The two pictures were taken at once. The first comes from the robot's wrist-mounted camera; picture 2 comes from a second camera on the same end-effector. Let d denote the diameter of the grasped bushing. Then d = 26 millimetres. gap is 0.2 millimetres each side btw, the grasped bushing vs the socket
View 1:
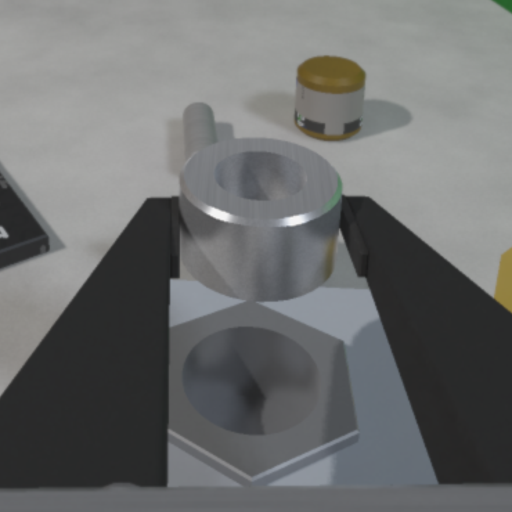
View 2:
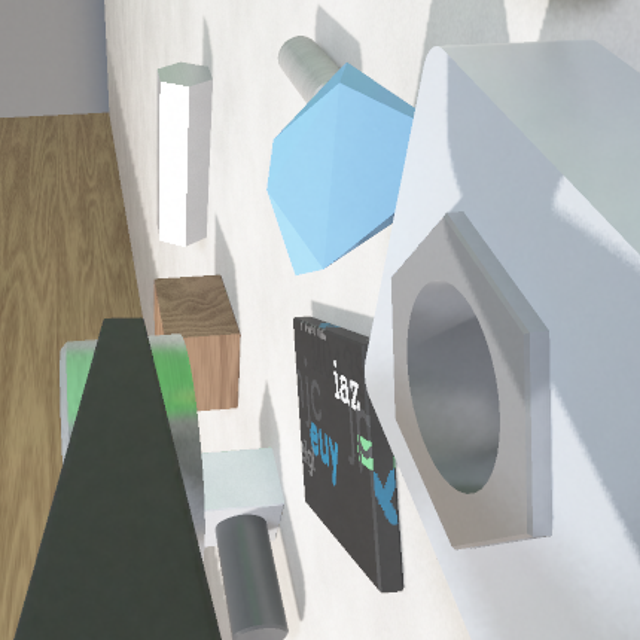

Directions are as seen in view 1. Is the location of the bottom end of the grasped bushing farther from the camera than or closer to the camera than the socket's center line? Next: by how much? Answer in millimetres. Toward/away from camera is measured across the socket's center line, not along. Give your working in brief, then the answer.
View 1: leading end at [257, 248], socket at [251, 376]
View 2: leading end at [187, 445], socket at [447, 384]
Let g be the gap along the axis, d the offset away from view 1's camera, and s the offset to the right in view 1
s ≈ 0.2 mm
In view 1 it looks 19.4 mm out along the axis: 0.71 g + 0.71 d = 19.4
In view 2 it looks 4.8 mm across the axis (down is positive): -0.77 d - 0.64 s = 4.8
Solving: g = 33.7 mm, d = -6.4 mm
=> Closer, 6.4 mm
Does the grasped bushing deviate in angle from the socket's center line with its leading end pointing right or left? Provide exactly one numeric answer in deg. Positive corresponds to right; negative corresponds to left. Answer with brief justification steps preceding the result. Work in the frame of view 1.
Leading end at [257, 248]
10 mm back along its center line: [259, 196]
If it were straight, that would be at [259, 196]
The difference has a component of 0.0 px right
At about 6.23 px/mm, that's 0.0 / 6.23 = 0.0 mm
Its tail end leans asin(0.0 / 10) = 0° that way
=> 0
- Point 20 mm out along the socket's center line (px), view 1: [254, 290]
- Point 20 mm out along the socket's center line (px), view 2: [291, 395]
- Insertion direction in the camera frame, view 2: [1.00, -0.06, 0.07]
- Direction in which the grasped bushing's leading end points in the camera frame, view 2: [1.00, -0.06, 0.07]
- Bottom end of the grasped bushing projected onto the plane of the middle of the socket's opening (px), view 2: [468, 423]
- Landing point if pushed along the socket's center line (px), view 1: [251, 403]
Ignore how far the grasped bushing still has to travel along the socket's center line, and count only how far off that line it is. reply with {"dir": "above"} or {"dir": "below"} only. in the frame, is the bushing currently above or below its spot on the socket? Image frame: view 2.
{"dir": "below"}
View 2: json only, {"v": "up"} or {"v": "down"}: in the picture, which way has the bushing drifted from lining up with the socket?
{"v": "down"}
